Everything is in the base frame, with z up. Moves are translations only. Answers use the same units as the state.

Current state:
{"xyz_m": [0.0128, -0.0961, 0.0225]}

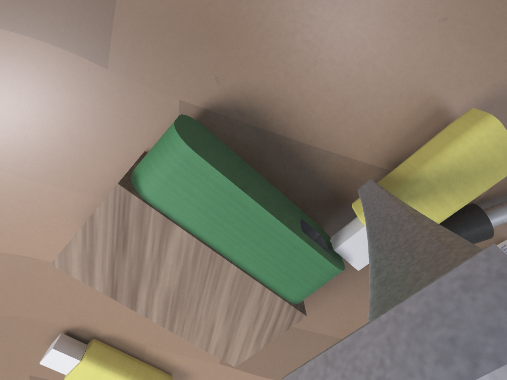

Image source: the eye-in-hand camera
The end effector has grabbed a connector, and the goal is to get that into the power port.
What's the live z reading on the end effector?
0.0225
